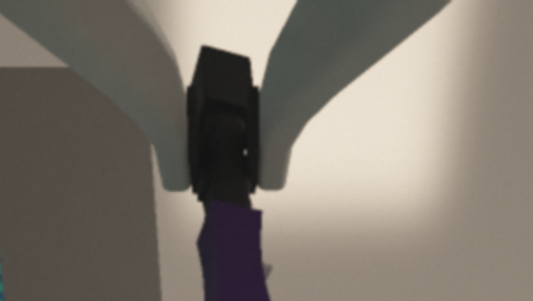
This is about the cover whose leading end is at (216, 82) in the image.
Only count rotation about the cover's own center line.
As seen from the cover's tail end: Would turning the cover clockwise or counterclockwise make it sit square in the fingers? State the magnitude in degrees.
18° counterclockwise
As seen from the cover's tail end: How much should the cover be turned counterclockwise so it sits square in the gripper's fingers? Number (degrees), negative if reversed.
+18
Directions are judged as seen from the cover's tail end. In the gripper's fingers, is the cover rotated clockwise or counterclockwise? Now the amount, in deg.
18° clockwise
